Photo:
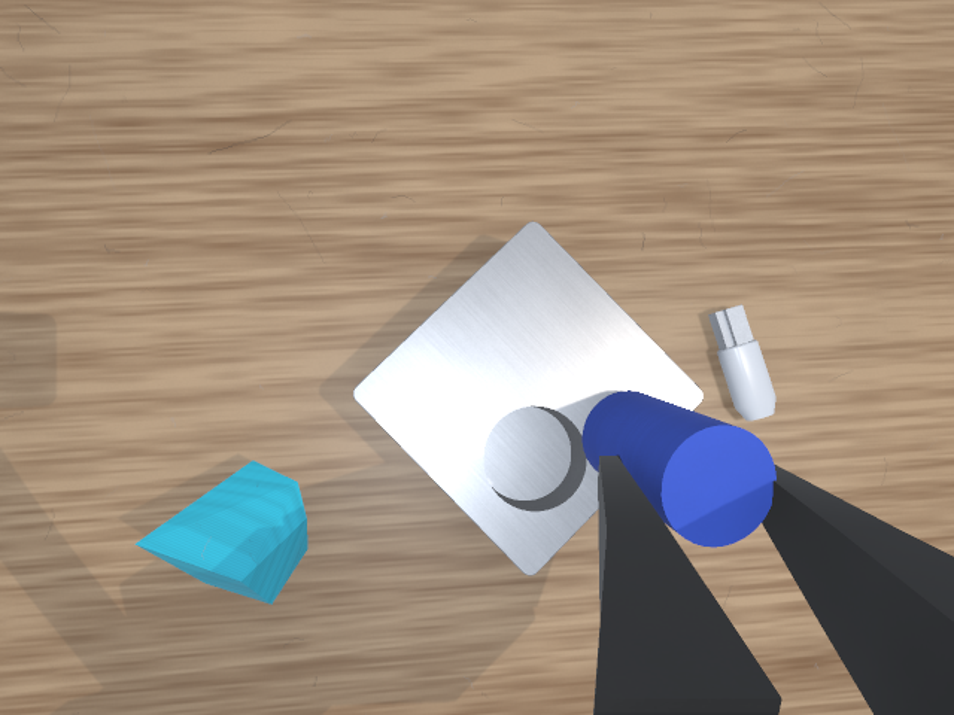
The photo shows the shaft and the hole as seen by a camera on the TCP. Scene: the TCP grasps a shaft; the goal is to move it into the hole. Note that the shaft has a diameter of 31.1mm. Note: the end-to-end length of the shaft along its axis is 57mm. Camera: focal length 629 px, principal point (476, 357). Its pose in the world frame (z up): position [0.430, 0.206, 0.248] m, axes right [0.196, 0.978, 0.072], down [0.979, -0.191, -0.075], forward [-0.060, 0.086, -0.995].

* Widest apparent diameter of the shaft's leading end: 92 px
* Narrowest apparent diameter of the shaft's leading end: 85 px
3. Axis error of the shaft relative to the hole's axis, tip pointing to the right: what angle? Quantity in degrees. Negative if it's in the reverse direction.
-6
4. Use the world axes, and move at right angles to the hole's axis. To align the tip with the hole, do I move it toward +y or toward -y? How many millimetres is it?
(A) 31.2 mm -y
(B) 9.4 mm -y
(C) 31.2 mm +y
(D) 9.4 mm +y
A
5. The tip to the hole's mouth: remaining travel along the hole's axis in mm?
Hard to tell from nearly end-on: roughly 0 to 12 mm. A side view would settle it.
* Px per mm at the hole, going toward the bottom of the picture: 3.0
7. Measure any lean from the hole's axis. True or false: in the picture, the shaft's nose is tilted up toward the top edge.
True
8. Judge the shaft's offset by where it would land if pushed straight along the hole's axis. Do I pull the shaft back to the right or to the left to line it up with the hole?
left
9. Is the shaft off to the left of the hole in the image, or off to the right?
It's off to the right.
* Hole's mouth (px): (535, 458)
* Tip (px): (626, 436)
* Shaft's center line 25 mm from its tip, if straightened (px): (652, 440)
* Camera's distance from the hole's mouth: 21.8 cm
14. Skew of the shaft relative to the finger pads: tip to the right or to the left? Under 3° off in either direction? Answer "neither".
Left
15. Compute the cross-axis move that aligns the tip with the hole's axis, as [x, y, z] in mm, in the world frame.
[1.6, -31.2, 0.0]
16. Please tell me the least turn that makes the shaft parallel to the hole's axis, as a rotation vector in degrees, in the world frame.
[4, -11, 0]
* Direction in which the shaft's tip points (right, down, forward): [-0.17, -0.10, 0.98]
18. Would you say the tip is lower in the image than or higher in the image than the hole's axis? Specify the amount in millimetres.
Higher, 7.7 mm
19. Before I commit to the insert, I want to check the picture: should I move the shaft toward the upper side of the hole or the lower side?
Move it toward the lower side in the picture.
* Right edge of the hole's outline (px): (586, 458)
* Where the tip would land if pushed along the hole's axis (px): (622, 435)
